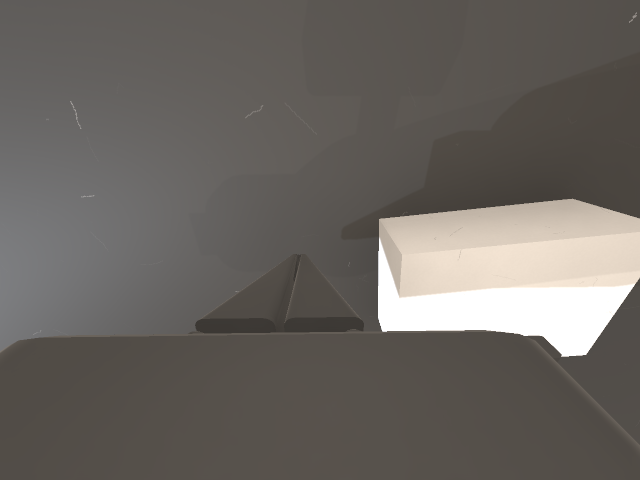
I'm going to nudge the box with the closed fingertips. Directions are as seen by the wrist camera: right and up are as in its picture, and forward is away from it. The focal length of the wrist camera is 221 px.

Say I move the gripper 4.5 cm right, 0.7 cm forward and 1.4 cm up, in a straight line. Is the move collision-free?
No.

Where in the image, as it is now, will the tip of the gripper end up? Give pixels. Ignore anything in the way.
[387, 231]
